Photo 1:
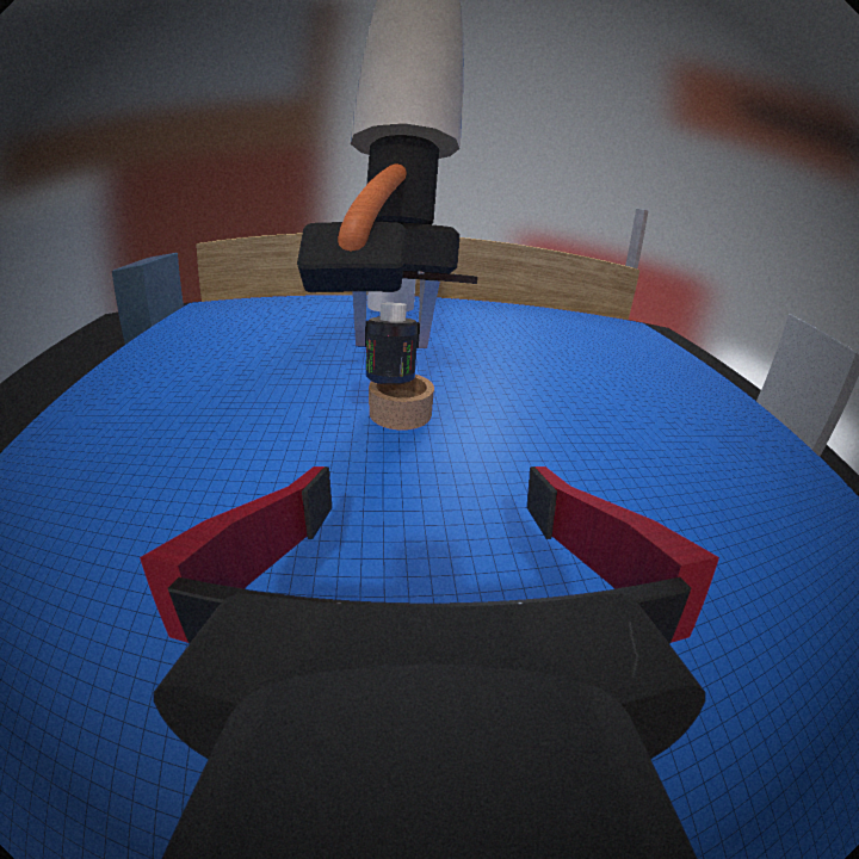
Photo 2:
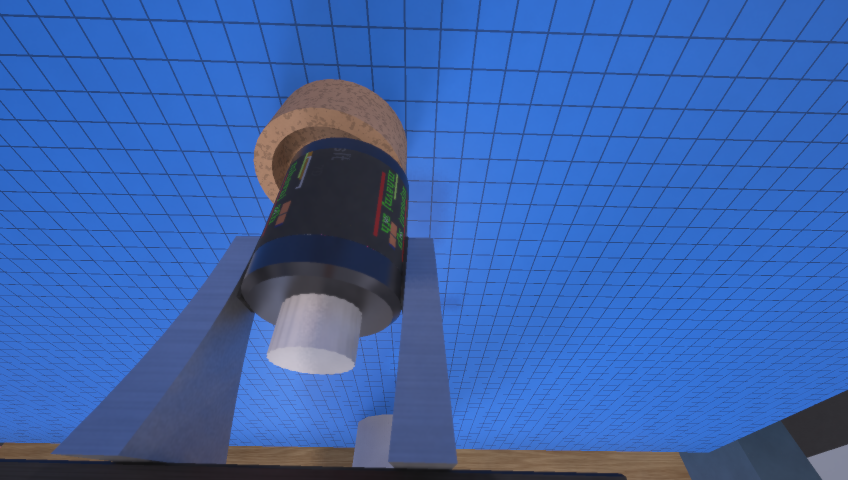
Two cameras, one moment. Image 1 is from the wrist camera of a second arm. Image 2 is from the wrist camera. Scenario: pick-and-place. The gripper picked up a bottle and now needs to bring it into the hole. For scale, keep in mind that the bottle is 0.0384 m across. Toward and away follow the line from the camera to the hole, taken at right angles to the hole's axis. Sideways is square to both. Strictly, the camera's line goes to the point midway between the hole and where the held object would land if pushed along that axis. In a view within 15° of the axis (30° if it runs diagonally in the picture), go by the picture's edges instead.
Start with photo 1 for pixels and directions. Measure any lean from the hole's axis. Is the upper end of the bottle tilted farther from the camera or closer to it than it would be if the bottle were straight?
farther
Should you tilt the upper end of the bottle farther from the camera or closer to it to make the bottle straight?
closer
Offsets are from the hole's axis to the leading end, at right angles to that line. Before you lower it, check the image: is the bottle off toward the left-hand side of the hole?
Yes
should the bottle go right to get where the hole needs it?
yes
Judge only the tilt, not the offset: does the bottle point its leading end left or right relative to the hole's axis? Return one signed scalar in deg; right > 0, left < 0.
0
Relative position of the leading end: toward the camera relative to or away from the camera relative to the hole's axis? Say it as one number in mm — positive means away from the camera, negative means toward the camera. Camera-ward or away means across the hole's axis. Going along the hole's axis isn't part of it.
-5.8
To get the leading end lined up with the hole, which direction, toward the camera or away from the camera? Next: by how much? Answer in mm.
Away, 5.8 mm
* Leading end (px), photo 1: (390, 378)
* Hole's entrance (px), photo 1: (401, 385)
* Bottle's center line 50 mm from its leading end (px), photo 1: (393, 314)
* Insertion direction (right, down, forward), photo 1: [-0.08, 0.83, 0.55]
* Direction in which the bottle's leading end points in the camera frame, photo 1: [-0.07, 0.91, 0.42]
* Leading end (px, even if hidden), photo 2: (351, 183)
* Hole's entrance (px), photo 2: (331, 180)
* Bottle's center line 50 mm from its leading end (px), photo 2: (319, 327)
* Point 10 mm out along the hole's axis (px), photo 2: (325, 197)
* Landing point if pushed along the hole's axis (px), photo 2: (355, 168)
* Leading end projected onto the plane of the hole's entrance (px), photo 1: (389, 388)
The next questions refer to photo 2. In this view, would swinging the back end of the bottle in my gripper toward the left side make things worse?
No
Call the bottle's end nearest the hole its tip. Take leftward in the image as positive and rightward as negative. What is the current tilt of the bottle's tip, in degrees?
3°
